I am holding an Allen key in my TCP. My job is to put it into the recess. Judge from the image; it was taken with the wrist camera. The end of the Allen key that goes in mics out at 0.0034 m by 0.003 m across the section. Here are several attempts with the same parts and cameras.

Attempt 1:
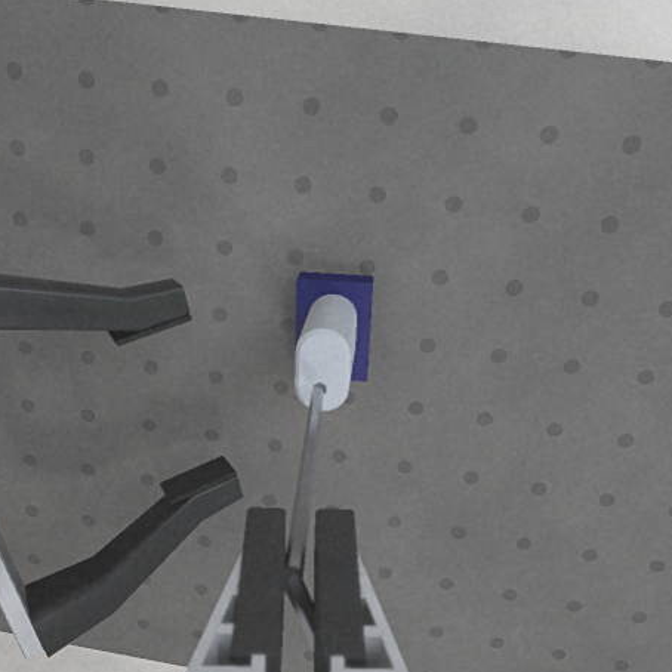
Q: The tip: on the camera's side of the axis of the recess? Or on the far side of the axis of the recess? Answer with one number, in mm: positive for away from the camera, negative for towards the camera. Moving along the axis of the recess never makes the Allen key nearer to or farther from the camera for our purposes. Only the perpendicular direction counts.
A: -1
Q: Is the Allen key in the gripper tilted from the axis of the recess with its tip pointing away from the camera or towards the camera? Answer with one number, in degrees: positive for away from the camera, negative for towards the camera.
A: 3
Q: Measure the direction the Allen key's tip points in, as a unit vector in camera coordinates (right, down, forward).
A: [0.07, -0.30, 0.95]

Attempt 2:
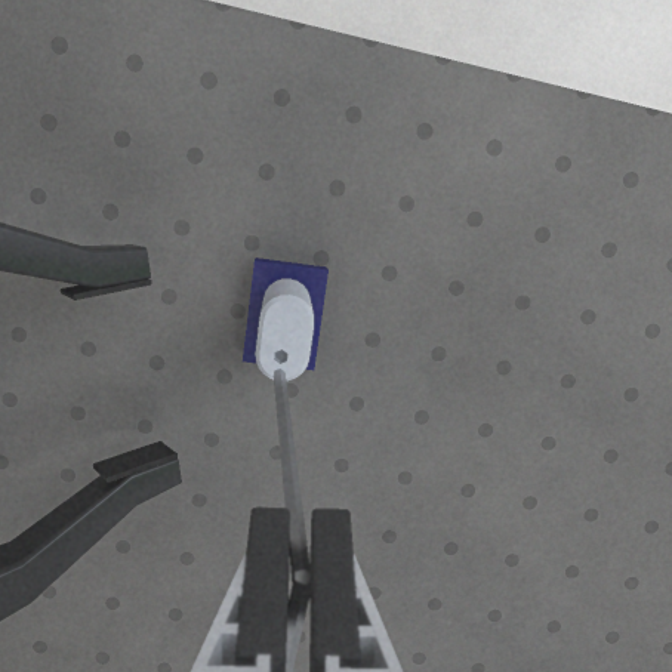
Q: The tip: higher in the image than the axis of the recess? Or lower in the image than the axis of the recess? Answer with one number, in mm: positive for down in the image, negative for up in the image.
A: 3
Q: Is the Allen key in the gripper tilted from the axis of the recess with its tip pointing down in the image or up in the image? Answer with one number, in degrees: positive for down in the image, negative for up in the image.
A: -10
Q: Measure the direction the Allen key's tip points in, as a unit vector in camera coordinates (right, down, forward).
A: [-0.08, -0.38, 0.92]

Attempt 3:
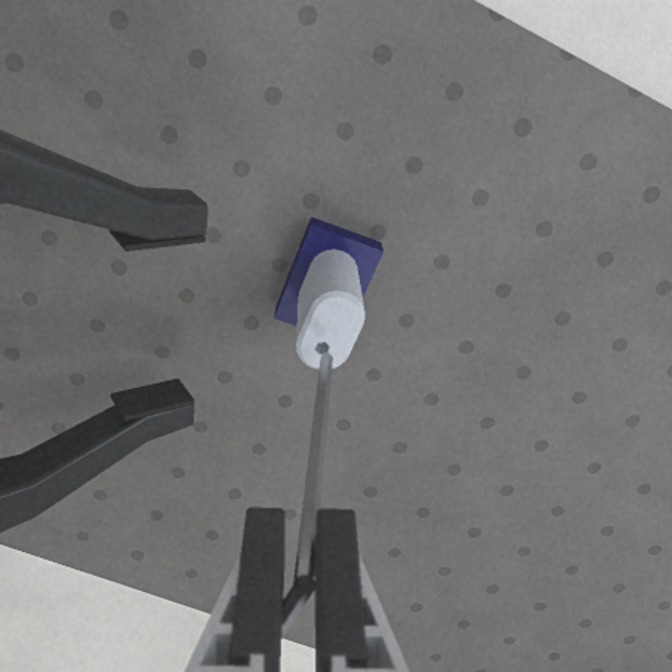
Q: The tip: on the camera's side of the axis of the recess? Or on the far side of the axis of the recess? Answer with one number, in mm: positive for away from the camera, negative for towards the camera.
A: -1
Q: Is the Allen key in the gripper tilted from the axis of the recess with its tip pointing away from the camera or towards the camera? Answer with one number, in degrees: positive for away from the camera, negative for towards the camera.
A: 0
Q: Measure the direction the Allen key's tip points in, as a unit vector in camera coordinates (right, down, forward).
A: [0.08, -0.45, 0.89]

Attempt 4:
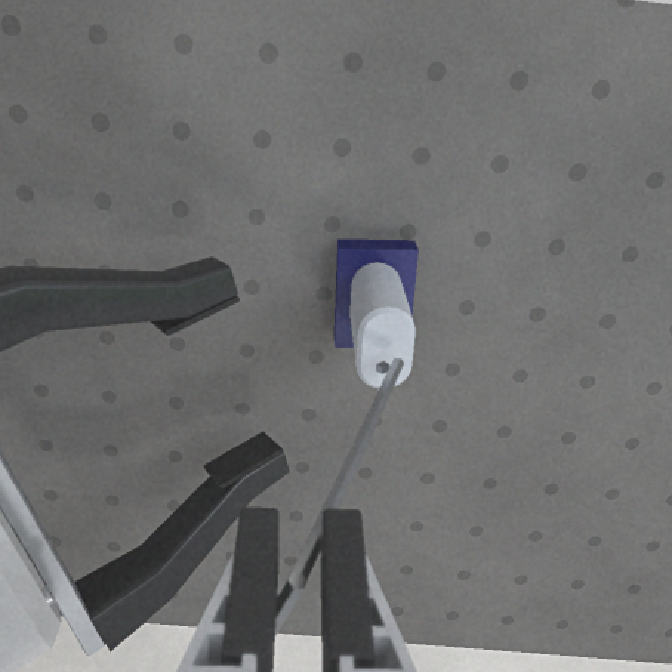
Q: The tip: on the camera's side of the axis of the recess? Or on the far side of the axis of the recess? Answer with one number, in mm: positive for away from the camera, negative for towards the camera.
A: -4
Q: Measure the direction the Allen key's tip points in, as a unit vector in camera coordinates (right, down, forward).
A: [0.34, -0.43, 0.84]

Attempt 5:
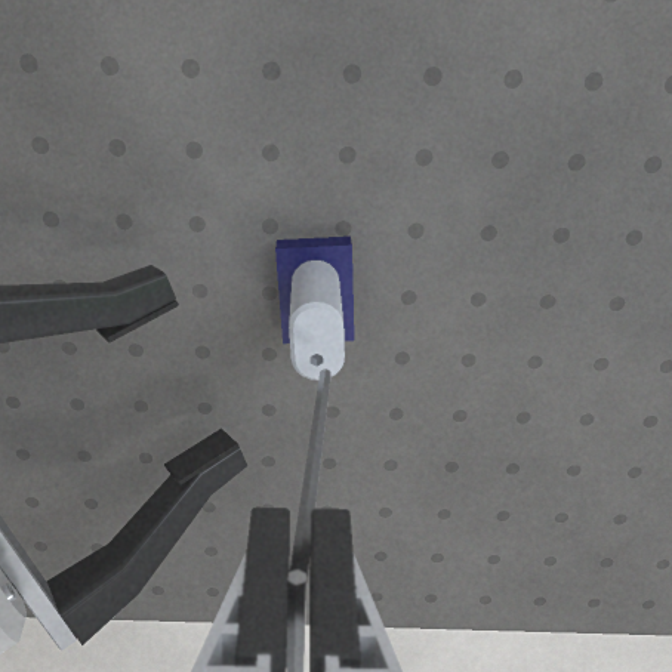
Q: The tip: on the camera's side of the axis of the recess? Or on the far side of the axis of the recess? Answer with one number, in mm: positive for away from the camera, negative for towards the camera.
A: -2
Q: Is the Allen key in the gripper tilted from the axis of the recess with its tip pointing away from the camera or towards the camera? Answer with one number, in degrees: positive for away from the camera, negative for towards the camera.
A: 4
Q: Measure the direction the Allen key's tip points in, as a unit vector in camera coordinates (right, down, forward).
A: [0.09, -0.38, 0.92]

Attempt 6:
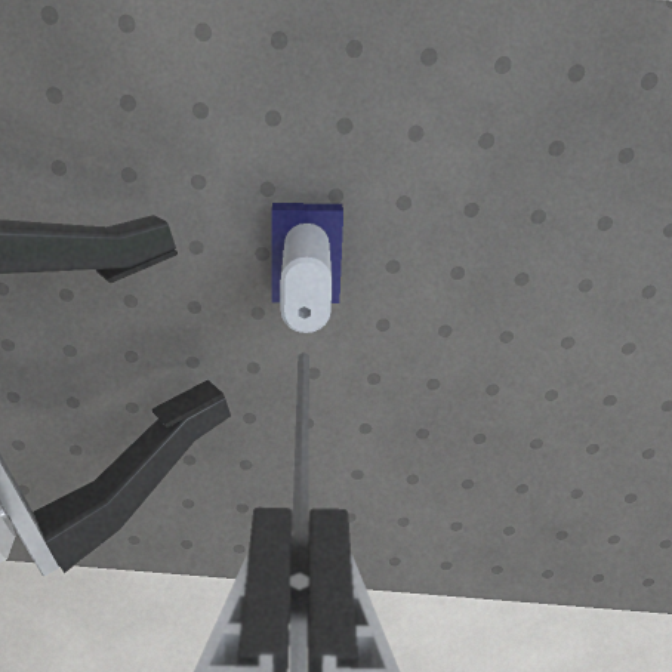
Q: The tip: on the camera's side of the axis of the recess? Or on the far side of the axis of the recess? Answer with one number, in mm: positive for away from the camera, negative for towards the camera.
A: 0
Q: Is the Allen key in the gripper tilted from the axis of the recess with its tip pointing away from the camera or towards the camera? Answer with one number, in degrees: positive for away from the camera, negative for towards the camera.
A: 0
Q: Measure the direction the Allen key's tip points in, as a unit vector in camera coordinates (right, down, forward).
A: [0.01, -0.45, 0.89]

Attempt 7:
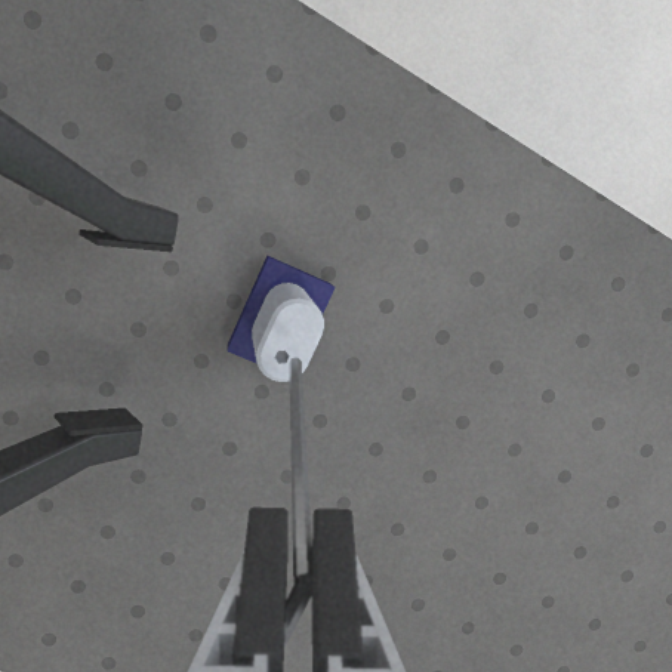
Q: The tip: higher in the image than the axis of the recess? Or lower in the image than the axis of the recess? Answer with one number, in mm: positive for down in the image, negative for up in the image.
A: -1
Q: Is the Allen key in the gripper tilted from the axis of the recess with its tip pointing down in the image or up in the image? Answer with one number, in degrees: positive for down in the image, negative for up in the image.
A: -14
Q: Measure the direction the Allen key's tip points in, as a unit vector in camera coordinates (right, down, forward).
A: [-0.03, -0.43, 0.90]

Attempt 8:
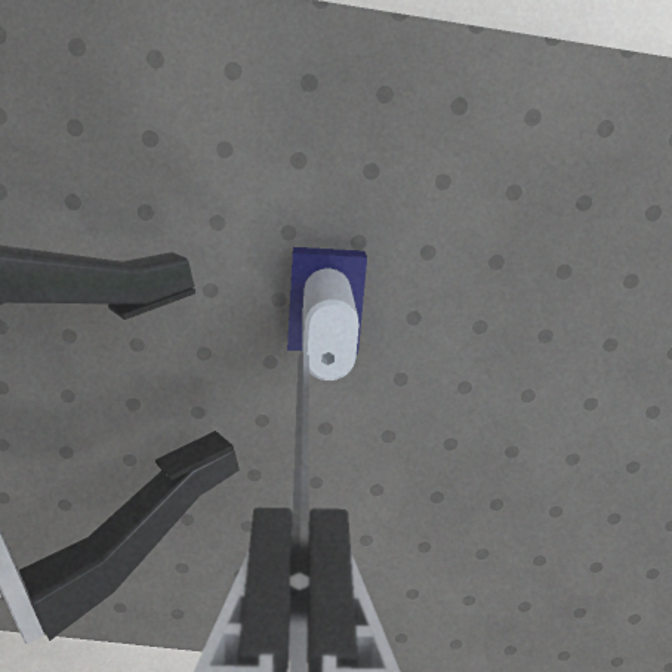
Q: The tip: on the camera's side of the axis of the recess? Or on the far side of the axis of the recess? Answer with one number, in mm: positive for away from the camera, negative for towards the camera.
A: -6
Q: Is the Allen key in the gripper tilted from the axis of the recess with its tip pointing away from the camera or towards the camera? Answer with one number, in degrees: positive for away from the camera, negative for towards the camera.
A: -6
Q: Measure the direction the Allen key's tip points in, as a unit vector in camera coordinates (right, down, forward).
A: [0.01, -0.45, 0.89]
